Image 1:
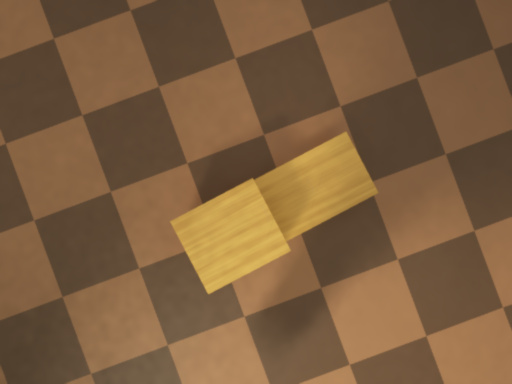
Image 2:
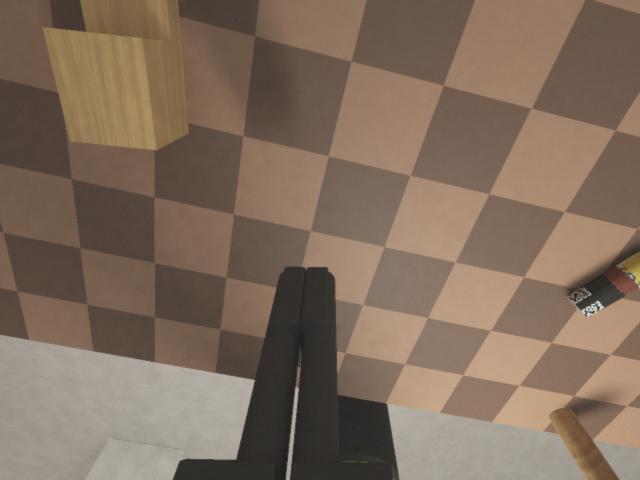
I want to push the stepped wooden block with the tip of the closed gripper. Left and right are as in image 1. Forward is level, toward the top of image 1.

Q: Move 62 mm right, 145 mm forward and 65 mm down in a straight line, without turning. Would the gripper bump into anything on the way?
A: Yes
